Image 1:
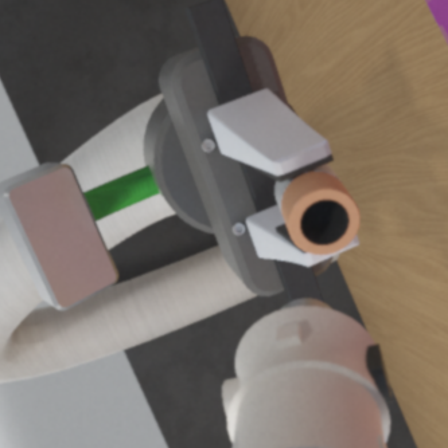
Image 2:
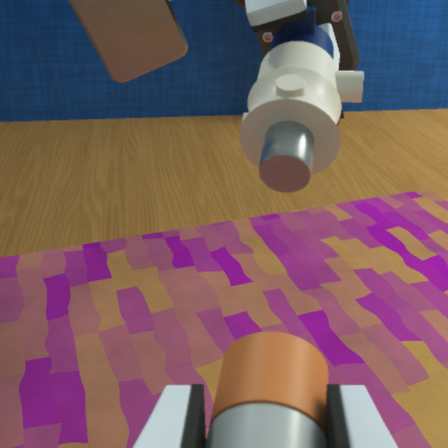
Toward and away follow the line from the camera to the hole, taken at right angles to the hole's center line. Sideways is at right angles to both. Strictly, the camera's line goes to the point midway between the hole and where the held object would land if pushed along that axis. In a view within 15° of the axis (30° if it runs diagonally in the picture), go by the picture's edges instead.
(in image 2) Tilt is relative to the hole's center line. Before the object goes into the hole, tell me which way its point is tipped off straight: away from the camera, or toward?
Away

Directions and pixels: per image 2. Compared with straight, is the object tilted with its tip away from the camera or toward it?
It's tilted with its tip away from the camera.

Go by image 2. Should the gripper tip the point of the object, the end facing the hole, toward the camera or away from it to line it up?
Toward the camera

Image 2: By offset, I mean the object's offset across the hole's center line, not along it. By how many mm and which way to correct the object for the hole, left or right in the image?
3 mm right

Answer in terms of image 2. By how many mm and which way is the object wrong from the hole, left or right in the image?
3 mm left

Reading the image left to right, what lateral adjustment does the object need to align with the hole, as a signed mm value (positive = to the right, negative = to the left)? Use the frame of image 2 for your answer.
+3 mm

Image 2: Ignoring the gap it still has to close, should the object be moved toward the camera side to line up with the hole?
No

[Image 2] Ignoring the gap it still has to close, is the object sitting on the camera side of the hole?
Yes

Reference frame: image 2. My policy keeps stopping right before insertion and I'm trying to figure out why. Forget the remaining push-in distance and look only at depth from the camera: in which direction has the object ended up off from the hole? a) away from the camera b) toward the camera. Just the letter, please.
b
